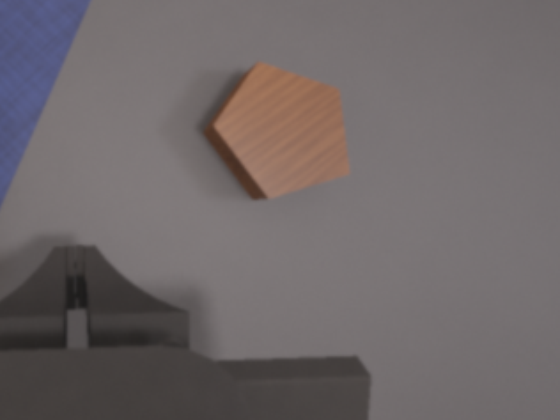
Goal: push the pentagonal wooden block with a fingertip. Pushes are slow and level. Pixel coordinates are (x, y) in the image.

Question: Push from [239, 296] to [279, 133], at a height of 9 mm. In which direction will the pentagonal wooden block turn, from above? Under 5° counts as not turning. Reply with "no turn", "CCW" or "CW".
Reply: no turn

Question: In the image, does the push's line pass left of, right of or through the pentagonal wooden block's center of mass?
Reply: Through it

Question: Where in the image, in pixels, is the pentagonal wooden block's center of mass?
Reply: [276, 131]

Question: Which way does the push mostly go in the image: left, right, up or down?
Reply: up
